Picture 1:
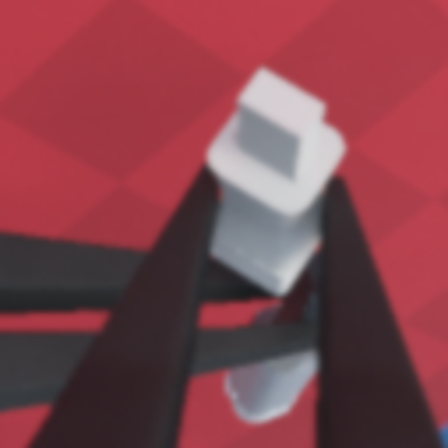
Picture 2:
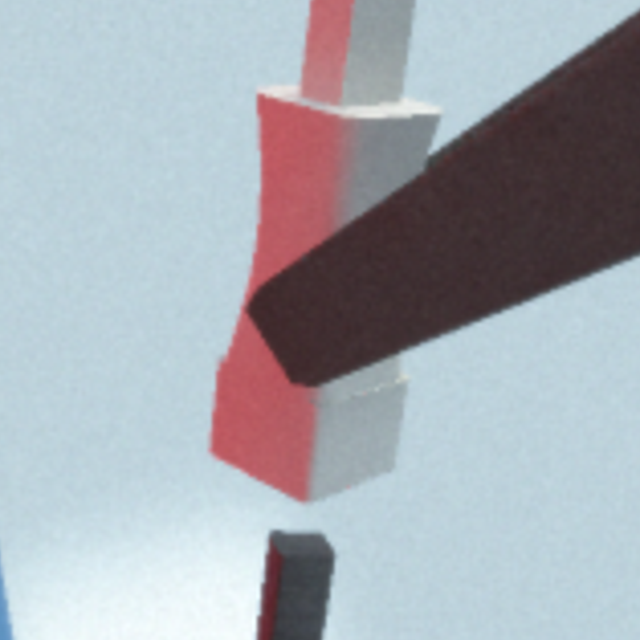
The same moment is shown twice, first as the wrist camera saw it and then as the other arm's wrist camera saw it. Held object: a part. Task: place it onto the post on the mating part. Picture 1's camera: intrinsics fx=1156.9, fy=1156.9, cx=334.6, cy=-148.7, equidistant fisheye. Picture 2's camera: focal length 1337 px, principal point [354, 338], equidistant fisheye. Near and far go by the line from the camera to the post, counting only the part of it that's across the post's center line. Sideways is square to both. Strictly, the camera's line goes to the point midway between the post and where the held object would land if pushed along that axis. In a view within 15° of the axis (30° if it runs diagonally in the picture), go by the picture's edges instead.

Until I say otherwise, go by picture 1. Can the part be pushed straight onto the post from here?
No. Tilt the part's back end 4° to the right, pivoting on its leading end. Twist it 34° clockwise, as seen from its back end. Shift the part 9 mm to the right and 4 mm further from the camera. Then slide it straight on.
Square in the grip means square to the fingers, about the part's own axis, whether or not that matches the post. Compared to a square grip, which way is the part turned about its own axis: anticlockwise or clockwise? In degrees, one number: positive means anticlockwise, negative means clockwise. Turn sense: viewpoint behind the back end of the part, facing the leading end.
-27
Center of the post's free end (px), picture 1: [325, 266]
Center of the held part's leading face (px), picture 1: [267, 239]
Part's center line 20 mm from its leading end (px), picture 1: [272, 190]
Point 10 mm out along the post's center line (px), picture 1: [336, 246]
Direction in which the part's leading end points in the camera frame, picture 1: [-0.08, 0.61, 0.79]
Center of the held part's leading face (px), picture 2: [302, 462]
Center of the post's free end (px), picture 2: [301, 543]
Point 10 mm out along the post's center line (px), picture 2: [314, 450]
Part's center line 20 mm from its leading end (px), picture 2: [330, 248]
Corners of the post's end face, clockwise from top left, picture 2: [267, 530], [322, 531], [337, 556], [280, 555]
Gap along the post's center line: 12 mm
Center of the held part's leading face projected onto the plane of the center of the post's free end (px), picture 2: [285, 585]
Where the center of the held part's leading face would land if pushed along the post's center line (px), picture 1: [258, 265]
